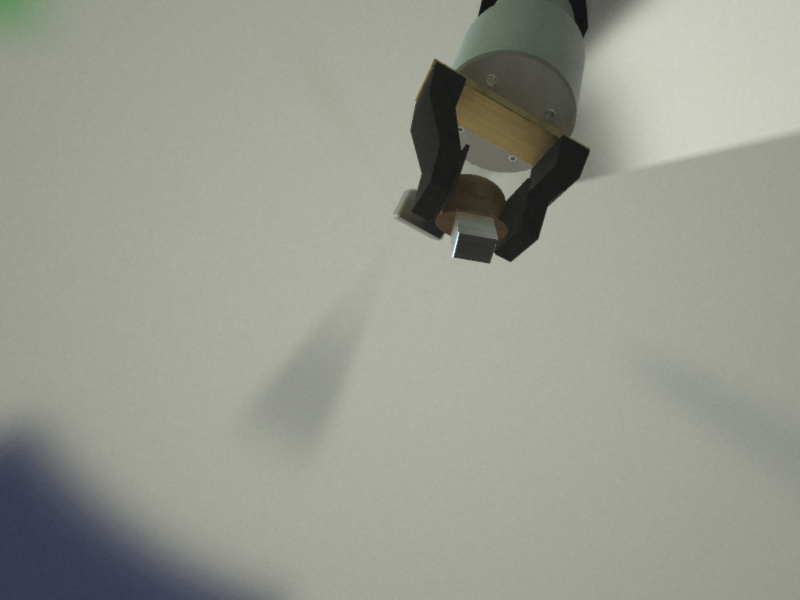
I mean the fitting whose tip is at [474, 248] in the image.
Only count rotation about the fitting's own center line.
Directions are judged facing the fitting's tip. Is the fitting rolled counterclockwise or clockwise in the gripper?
Counterclockwise
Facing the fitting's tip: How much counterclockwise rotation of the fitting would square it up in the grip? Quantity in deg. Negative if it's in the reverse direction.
-18
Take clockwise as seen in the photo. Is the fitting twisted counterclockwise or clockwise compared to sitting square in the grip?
Counterclockwise
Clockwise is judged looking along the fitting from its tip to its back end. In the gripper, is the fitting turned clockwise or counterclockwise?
Counterclockwise
